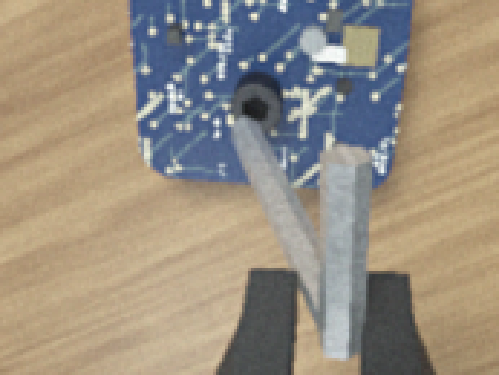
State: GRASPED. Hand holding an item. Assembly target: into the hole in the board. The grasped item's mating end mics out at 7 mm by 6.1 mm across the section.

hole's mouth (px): (255, 110)
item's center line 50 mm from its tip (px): (295, 235)
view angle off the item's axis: 23.9°
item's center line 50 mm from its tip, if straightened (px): (215, 249)
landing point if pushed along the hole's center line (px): (251, 98)
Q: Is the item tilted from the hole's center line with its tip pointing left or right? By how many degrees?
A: left, 15.3°
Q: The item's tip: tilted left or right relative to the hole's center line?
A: left
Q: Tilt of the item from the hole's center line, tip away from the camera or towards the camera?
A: away
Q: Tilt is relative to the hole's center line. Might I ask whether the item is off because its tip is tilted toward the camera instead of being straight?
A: No
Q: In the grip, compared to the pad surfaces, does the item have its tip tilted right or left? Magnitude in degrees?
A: left, 16.5°
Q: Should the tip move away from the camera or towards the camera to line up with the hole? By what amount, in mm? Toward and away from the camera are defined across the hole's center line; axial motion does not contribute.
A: away, 2.6 mm
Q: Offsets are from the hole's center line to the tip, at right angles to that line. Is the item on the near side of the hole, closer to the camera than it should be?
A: Yes
